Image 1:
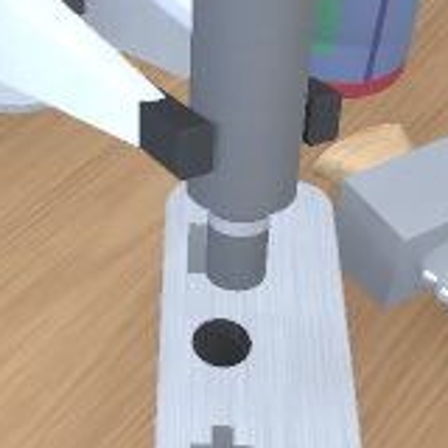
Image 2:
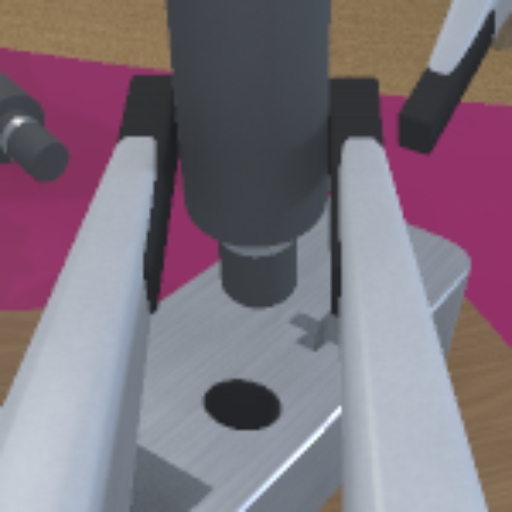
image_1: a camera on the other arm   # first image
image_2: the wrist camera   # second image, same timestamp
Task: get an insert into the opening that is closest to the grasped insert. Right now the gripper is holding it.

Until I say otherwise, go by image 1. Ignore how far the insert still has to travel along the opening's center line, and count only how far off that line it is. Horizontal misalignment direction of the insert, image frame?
right

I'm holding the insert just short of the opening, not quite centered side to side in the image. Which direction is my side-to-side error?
Rightward.

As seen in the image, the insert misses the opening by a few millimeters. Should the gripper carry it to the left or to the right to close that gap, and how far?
To the left, 1.3 mm

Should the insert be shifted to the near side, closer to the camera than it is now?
No

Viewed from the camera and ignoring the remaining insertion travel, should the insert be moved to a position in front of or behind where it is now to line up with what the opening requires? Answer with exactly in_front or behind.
behind

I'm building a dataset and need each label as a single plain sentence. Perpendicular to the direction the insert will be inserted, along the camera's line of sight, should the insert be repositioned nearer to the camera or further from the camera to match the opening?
It should be repositioned further from the camera.

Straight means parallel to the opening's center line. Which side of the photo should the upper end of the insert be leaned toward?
The right.

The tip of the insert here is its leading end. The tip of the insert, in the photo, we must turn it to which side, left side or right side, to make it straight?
left

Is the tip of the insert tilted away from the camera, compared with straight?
No
